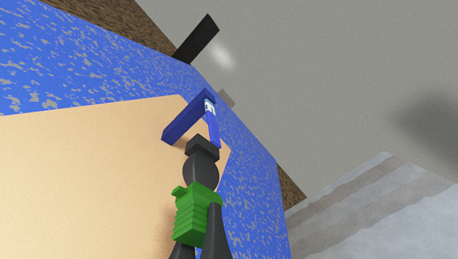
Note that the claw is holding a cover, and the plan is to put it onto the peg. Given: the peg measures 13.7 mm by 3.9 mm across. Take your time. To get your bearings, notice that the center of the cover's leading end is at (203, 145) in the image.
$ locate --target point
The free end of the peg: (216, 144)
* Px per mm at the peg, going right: 1.1
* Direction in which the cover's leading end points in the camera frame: [-0.09, -0.57, 0.82]
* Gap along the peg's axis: 11.1 mm
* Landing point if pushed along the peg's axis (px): (202, 138)
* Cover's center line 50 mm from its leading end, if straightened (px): (206, 197)
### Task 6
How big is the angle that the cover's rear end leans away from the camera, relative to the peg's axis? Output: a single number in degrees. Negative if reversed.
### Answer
1
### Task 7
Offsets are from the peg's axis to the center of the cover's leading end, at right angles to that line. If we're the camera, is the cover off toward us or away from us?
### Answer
toward us
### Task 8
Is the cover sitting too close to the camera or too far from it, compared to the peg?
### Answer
Too close
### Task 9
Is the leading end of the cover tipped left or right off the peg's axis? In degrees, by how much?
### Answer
Right, 5°
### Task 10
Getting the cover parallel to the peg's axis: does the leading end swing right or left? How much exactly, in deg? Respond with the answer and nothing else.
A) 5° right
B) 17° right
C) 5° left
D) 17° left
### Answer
C
